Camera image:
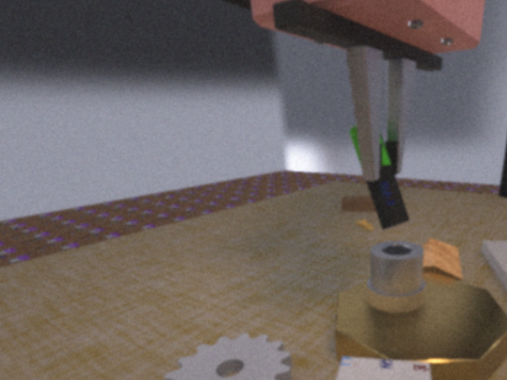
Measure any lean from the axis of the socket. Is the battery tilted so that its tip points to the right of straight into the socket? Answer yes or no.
yes
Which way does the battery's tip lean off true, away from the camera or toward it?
Toward
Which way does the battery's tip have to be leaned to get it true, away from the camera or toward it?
Away
